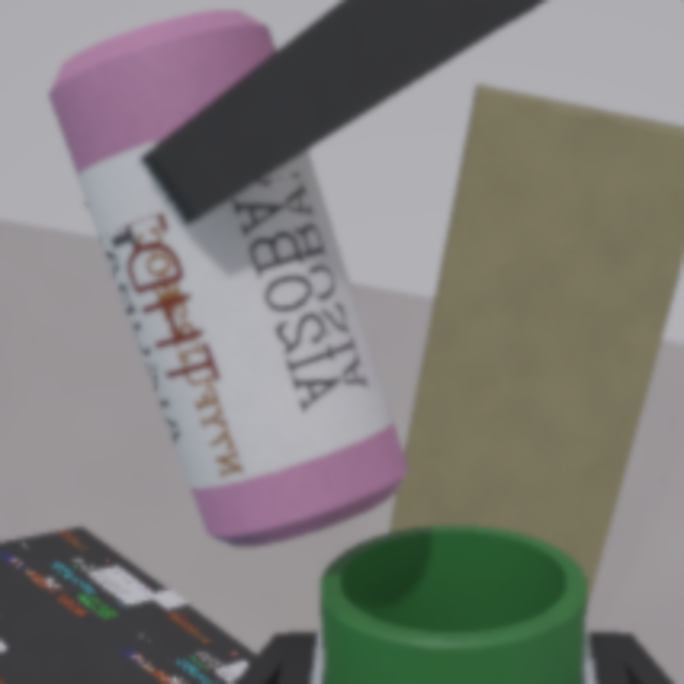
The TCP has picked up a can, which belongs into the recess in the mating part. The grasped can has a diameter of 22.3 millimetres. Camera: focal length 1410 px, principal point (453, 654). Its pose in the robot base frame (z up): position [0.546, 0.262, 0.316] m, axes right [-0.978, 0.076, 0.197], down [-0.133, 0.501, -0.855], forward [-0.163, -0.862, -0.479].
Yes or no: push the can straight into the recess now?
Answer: No. Swing the can's back end 16° right and 13° toward the camera, pivoting on its leading end. Shift the can 15 mm right and 4 mm toward the camera. Then guide it straight in.

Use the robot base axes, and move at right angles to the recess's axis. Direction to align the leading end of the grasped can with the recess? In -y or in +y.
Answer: +y

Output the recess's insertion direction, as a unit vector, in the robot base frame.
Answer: [-0.20, 0.01, -0.98]

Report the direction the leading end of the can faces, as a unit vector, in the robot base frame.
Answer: [-0.45, 0.23, -0.86]
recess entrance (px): (453, 578)
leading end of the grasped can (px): (313, 516)
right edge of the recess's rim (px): (566, 575)
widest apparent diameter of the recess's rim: 227 px
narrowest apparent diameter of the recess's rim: 101 px
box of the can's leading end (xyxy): [231, 487, 395, 548]
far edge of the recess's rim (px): (447, 531)
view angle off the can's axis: 81°
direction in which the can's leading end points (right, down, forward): [0.29, 0.91, 0.28]
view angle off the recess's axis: 64°
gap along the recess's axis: 6 mm
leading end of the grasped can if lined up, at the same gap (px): (453, 530)
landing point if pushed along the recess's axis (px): (316, 564)
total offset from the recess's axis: 15 mm
